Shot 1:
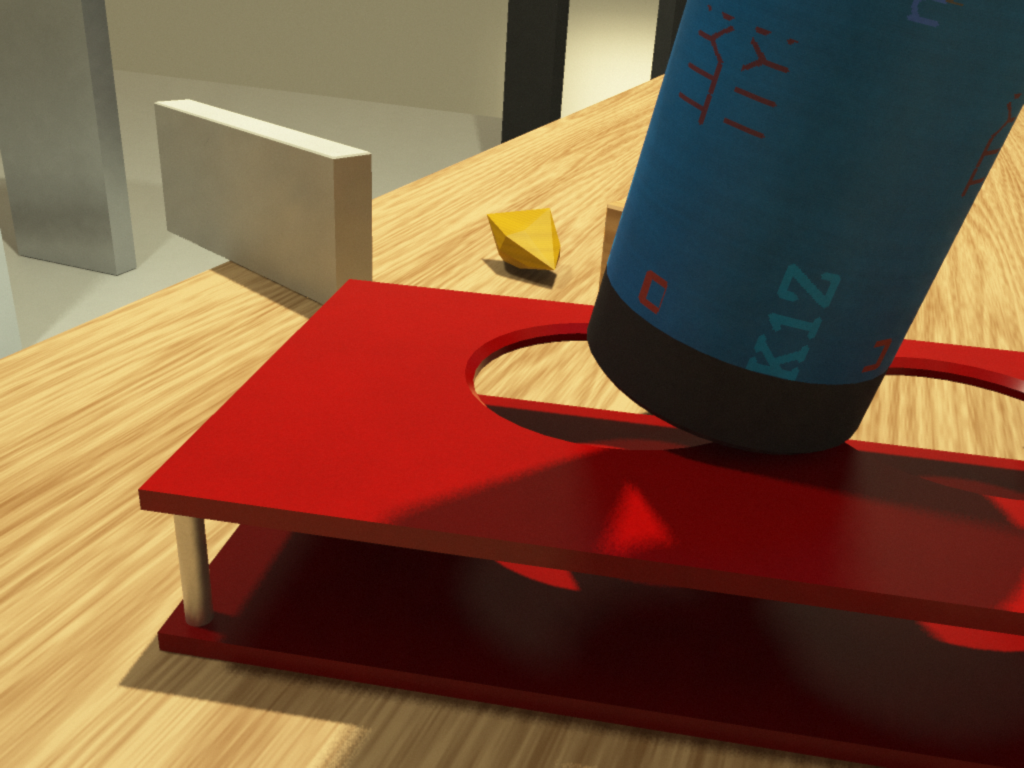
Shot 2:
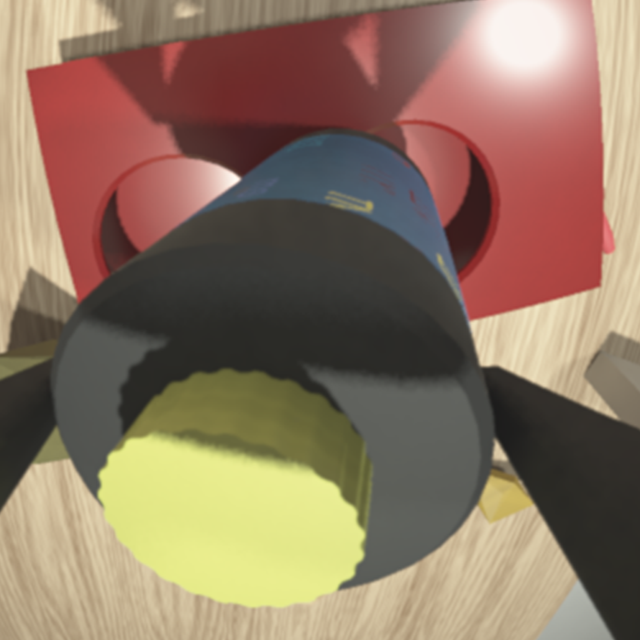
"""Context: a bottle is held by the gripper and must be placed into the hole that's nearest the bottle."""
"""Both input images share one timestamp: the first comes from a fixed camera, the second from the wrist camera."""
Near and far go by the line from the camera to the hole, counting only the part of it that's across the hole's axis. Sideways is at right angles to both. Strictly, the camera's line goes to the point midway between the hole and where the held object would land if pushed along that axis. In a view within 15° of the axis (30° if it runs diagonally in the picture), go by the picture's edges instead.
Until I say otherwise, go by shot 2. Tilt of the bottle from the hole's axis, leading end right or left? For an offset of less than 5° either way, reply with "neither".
Right

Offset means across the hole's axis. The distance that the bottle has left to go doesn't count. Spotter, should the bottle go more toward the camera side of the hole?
No

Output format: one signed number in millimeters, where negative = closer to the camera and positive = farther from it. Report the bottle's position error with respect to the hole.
-12

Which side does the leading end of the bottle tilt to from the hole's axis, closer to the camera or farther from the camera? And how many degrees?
Farther, 8°

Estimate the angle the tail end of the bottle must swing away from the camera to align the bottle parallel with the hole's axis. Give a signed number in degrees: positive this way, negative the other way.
8
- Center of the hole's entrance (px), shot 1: [612, 377]
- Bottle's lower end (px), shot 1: [719, 374]
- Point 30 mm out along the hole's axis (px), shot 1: [626, 247]
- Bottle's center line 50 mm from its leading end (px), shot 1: [809, 149]
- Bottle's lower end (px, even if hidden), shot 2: [341, 220]
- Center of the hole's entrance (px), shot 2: [408, 217]
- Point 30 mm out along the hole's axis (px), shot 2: [431, 250]
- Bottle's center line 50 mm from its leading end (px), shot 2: [321, 279]
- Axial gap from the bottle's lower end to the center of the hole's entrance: 6 mm
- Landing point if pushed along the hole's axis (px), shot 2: [339, 215]
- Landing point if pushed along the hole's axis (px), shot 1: [715, 398]
